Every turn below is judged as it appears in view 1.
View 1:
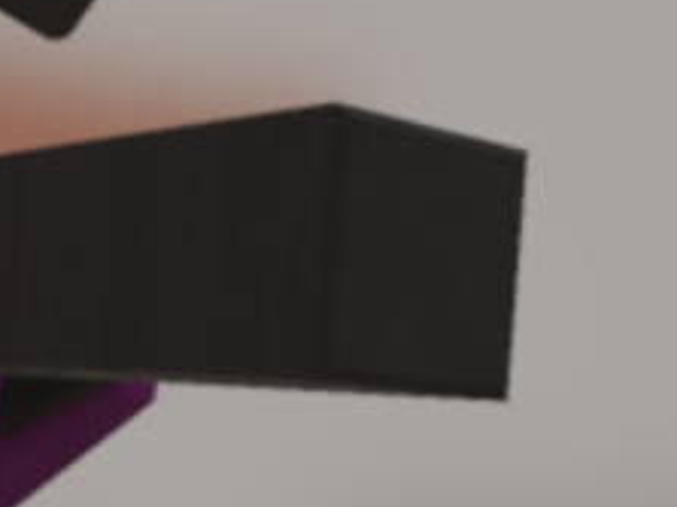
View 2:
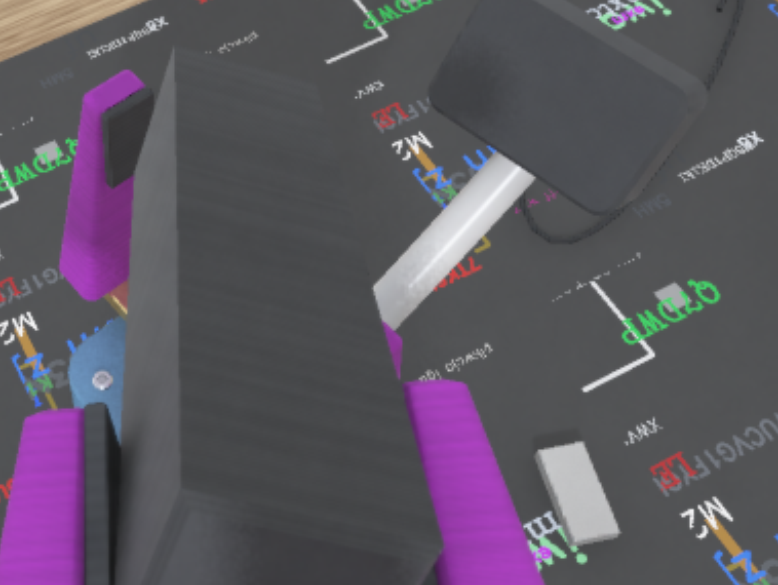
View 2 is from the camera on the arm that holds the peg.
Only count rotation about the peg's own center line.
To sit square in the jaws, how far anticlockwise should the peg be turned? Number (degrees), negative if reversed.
-22
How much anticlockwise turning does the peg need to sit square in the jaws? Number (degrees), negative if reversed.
-22
